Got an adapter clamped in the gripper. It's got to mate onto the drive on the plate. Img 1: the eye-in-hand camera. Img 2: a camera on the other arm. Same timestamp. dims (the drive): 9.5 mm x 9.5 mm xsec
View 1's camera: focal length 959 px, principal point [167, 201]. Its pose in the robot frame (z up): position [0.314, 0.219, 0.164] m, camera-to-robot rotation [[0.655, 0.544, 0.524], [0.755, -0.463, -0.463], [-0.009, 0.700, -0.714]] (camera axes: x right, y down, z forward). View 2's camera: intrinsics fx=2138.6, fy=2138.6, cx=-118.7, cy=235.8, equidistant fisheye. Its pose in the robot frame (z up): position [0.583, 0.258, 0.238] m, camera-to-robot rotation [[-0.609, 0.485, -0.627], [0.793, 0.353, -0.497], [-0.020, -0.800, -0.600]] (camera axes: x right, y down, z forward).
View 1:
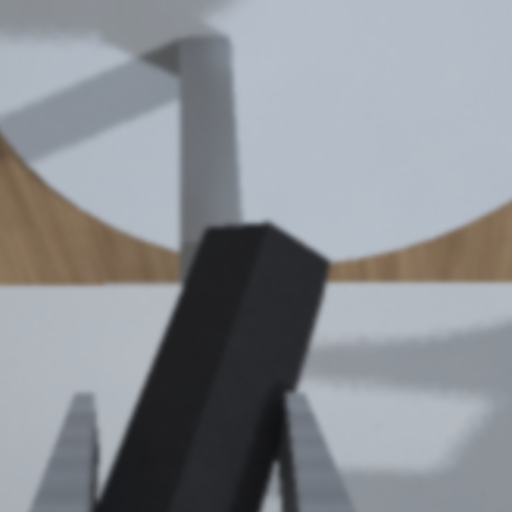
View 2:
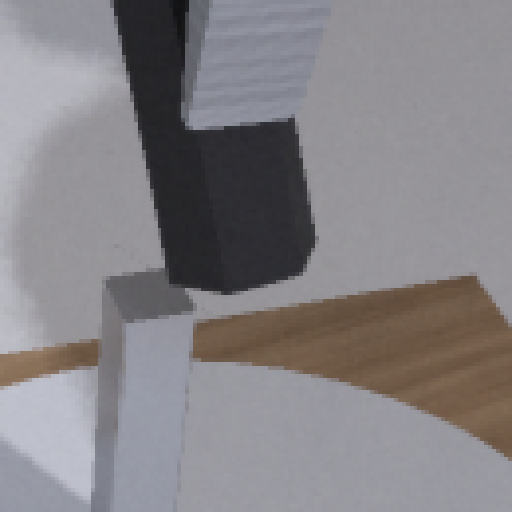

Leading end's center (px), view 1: [265, 262]
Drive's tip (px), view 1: [211, 264]
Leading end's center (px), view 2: [244, 264]
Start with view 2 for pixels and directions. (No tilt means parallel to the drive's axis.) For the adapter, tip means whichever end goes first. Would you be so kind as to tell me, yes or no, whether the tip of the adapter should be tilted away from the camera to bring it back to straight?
Yes
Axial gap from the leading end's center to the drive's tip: 8.2 mm
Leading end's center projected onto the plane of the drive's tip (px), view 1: [262, 218]
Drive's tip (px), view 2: [149, 294]
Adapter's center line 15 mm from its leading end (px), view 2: [222, 150]
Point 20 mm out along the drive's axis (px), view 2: [158, 164]
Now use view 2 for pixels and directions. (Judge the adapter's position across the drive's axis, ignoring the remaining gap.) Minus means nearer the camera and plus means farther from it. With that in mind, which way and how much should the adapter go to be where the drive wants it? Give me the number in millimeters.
+2.8 mm
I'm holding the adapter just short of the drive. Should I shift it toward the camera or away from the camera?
I should shift it away from the camera.
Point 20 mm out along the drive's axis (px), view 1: [215, 378]
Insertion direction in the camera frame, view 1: [0.01, -0.70, 0.71]
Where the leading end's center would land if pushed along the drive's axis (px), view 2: [238, 316]
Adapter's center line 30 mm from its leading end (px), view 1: [195, 468]
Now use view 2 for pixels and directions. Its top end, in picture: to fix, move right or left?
right
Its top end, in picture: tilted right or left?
left
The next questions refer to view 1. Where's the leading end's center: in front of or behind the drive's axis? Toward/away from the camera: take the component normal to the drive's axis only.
In front
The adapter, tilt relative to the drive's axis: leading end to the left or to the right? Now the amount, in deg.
Right, 19°
